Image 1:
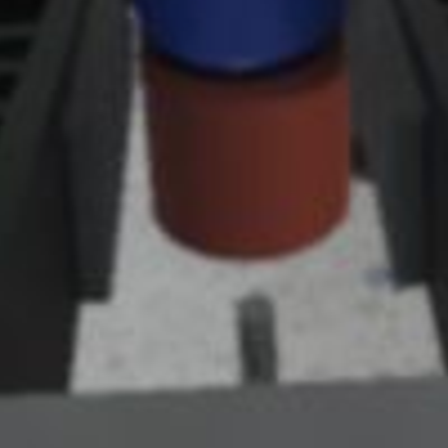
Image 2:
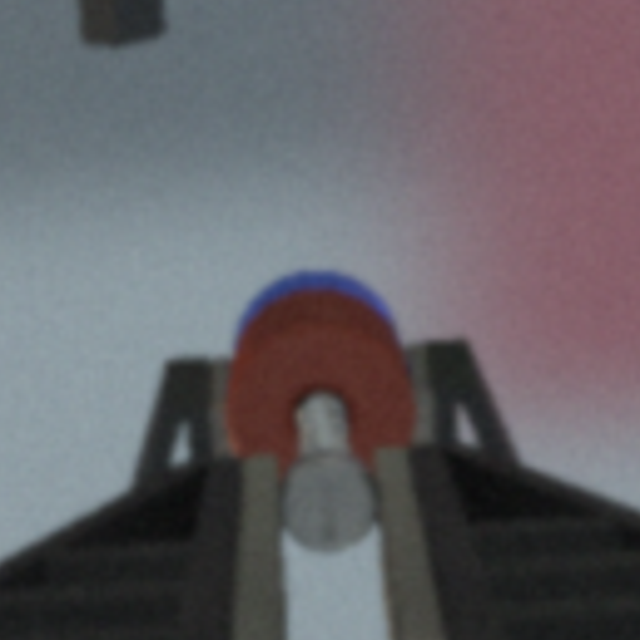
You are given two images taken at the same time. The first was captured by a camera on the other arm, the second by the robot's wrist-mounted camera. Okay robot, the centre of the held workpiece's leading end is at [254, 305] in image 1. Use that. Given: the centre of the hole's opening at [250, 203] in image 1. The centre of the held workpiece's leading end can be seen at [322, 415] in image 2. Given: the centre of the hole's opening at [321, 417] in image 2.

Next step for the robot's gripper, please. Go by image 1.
Move the held workpiece 0.003 m to the near side. Then slide it straight in.
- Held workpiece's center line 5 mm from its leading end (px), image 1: [257, 357]
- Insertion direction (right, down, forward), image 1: [-0.05, -0.88, -0.47]
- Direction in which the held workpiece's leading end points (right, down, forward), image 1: [-0.05, -0.88, -0.47]
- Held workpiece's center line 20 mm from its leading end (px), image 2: [328, 499]
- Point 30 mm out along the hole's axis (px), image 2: [328, 542]
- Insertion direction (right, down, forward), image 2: [-0.01, -0.22, 0.98]
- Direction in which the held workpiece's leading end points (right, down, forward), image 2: [-0.01, -0.22, 0.98]
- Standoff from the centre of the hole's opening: 0.011 m
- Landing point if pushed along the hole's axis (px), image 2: [320, 376]
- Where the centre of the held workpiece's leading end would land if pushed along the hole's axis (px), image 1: [247, 177]
